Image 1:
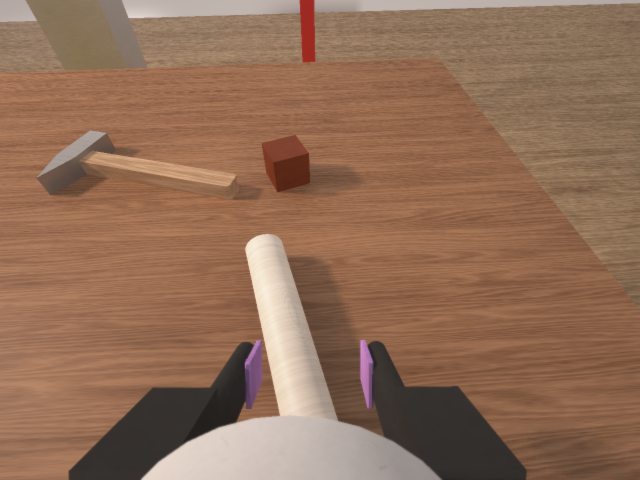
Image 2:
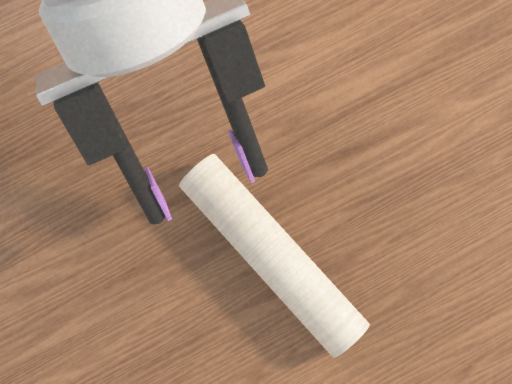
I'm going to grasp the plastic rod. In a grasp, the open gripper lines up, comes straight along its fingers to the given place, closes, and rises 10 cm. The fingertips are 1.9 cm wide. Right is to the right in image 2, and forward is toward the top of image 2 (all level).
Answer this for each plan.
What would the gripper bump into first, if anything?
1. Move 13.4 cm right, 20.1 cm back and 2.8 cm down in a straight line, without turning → The cube
